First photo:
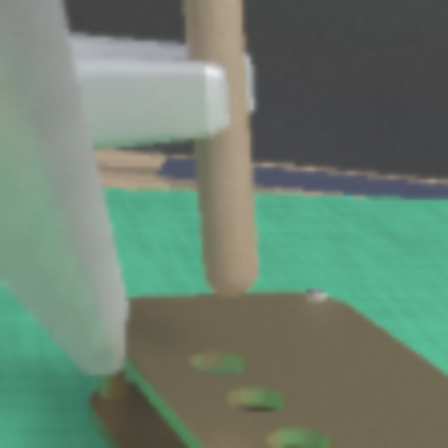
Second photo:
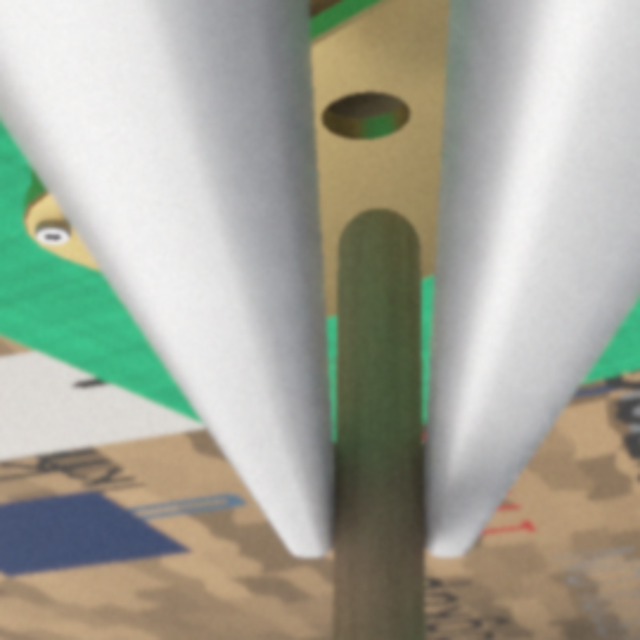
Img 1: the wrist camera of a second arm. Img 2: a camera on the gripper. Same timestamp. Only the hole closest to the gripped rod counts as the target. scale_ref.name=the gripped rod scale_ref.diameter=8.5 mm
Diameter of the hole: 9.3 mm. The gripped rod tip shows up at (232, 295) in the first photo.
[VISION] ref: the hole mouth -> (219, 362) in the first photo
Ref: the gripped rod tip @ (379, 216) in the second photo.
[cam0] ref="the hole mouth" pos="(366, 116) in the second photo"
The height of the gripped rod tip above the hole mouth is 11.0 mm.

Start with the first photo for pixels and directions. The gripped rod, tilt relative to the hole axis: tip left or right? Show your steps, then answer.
Tip at (232, 295)
30 mm back along its center line: (219, 103)
If it were straight, that would be at (248, 103)
The difference has a component of 29.0 px left
At about 6.68 px/mm, that's 29.0 / 6.68 = 4.3 mm
Its tail end leans asin(4.3 / 30) = 8° that way, so its tip points right
=> right
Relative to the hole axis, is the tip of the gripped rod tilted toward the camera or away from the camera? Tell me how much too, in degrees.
away, 1 degree
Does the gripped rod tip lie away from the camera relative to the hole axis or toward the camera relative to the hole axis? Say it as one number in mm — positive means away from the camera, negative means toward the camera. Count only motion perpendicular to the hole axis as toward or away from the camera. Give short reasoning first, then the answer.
The first photo: tip at (232, 295), hole at (219, 362)
The second photo: tip at (379, 216), hole at (366, 116)
Let g be the gap along the axis, d the offset away from the first photo's camera, and s the offset to the right in the first photo
s ≈ 1.2 mm
In the first photo it looks 10.4 mm out along the axis: 0.94 g + 0.33 d = 10.4
In the second photo it looks 0.6 mm across the axis (right is positive): 0.96 d + 0.28 s = 0.6
Solving: g = 11.0 mm, d = 0.3 mm
=> +0.3
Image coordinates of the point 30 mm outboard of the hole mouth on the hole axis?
(234, 174)
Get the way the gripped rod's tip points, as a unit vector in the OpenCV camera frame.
[0.05, 0.94, 0.33]
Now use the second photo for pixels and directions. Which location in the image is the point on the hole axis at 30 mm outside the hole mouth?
(385, 386)
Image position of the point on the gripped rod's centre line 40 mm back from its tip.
(379, 581)
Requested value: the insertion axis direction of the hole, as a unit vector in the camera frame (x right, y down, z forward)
[-0.07, -0.95, 0.29]
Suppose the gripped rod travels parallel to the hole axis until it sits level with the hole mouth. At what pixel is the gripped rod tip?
(372, 121)
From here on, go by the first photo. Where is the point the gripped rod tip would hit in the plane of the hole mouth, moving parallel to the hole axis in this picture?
(227, 362)
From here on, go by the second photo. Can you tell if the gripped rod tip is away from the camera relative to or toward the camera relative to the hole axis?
away
